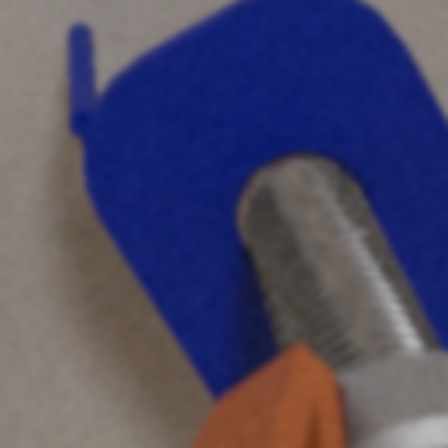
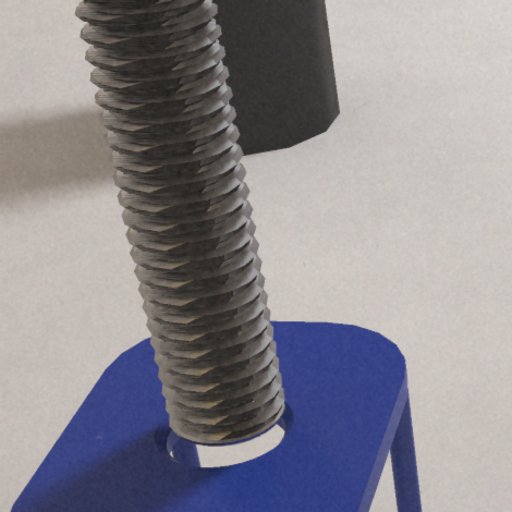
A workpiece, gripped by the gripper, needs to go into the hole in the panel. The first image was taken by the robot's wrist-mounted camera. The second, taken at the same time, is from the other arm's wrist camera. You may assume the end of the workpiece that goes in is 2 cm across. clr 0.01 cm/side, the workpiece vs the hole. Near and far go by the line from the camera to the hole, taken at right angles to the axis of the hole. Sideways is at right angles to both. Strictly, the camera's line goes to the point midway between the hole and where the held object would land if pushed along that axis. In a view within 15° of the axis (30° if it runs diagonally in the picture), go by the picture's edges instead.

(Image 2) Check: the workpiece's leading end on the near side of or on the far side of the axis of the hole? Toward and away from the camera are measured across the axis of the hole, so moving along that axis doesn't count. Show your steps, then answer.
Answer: Image 2: leading end at (229, 416), hole at (224, 426)
Image 1: leading end at (303, 215), hole at (301, 219)
Let g be the gap along the axis, d the offset away from image 2's camera, and s the offset to the right in image 2
s ≈ 1.1 mm
In image 2 it looks 1.6 mm out along the axis: 0.84 g + 0.54 d = 1.6
In image 1 it looks -0.5 mm out along the axis: 0.4 g - 0.78 d - 0.48 s = -0.5
Solving: g = 1.4 mm, d = 0.7 mm
Answer: far side

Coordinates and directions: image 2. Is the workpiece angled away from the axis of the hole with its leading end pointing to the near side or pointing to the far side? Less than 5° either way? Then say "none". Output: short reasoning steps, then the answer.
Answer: If it were straight, the workpiece would be seen about 58° from end-on
It's seen about 57° from end-on
Its back end leans 58 - 57 = 1° to the near side, so its leading end points to the far side
Answer: none

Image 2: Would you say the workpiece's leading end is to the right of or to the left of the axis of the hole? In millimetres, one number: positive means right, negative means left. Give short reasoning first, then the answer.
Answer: Leading end at (229, 416), hole at (224, 426)
Gap along the axis ≈ 1.5 mm
Pushed straight in, it lands at (230, 423)
Its miss has a component of 6.3 px right
Scale that way ≈ 5.97 px/mm
Offset = 6.3 / 5.97 = 1.1 mm
Answer: 1.1

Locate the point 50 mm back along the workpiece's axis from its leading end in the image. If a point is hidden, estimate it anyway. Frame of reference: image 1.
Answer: (362, 362)

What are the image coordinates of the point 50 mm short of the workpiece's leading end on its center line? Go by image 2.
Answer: (174, 143)

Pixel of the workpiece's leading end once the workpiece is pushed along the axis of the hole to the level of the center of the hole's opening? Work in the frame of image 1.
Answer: (302, 212)
